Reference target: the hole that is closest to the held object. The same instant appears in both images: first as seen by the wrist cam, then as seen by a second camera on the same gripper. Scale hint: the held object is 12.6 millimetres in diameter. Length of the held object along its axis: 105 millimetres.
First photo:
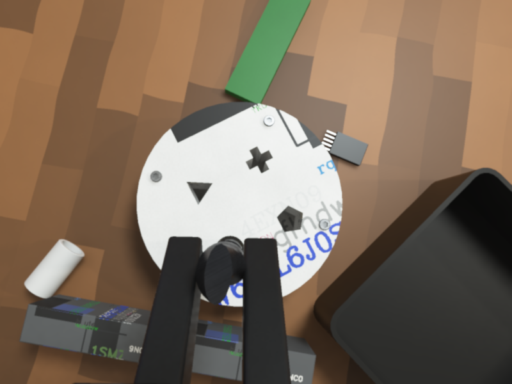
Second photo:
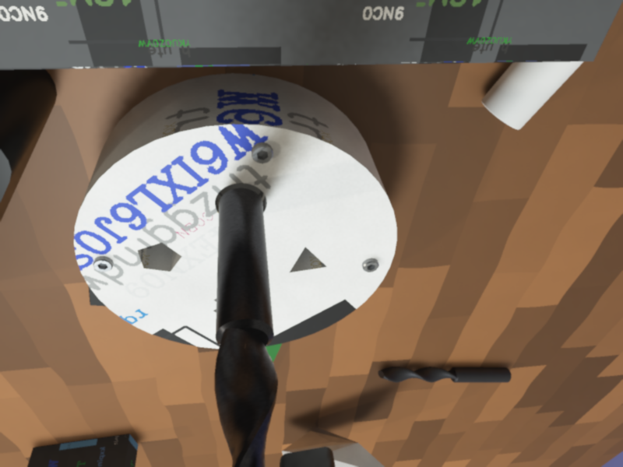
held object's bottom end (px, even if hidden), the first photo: (229, 252)
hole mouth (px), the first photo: (229, 251)
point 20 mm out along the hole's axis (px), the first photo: (228, 252)
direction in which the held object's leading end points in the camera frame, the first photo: [-0.03, 0.11, 0.99]
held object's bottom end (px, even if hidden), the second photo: (240, 202)
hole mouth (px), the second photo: (241, 203)
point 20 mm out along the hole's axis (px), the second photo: (242, 252)
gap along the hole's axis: 0.000 m
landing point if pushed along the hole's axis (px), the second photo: (240, 202)
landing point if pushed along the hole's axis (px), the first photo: (229, 252)
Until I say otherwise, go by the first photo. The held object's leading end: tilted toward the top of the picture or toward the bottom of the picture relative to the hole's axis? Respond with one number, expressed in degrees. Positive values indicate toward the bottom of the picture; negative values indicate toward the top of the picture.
0
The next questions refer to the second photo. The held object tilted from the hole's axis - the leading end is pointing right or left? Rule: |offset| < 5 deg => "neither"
neither
